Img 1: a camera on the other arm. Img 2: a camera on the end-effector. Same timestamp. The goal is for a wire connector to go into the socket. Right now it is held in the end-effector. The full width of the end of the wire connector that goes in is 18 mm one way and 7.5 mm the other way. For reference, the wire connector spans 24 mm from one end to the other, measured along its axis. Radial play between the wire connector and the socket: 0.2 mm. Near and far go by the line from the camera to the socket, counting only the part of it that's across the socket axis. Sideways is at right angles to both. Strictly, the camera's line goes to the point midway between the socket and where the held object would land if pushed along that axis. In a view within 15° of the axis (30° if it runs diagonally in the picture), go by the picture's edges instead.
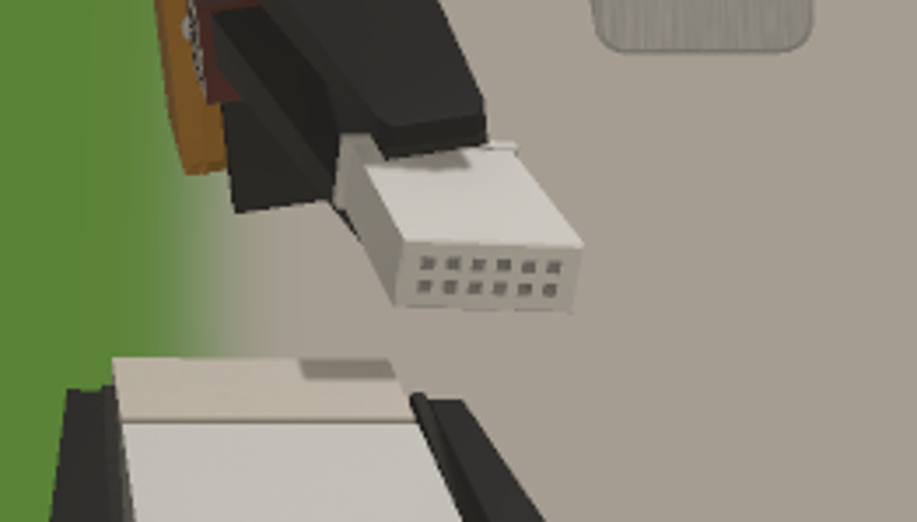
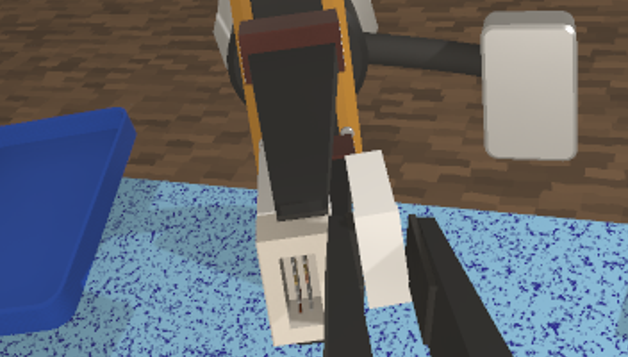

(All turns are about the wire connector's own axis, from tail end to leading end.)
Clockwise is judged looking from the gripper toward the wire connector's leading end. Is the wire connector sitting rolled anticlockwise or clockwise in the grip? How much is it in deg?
12 degrees anticlockwise
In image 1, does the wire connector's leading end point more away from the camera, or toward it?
toward
